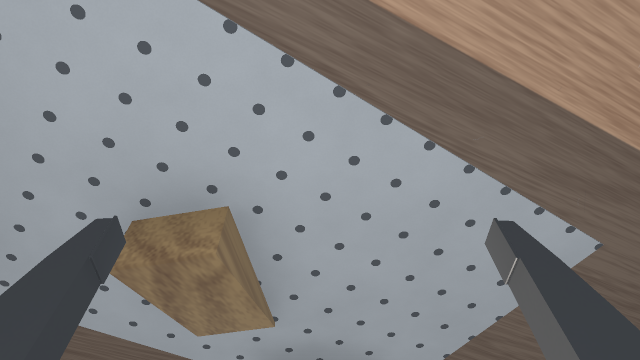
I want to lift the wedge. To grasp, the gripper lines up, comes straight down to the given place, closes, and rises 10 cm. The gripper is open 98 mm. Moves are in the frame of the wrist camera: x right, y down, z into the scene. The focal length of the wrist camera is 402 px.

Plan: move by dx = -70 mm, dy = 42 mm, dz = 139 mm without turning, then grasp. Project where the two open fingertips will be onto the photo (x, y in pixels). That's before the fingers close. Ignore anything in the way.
[119, 270] and [280, 270]

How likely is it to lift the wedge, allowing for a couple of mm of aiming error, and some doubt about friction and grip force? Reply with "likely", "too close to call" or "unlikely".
likely

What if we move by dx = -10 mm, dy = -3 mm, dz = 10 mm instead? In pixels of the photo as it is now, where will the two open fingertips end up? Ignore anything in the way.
[102, 213] and [439, 215]

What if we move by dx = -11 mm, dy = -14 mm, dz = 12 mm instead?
[103, 175] and [434, 178]

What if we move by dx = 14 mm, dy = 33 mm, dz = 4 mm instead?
[180, 346] and [532, 345]

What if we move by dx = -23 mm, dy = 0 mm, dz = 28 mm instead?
[93, 218] and [385, 220]
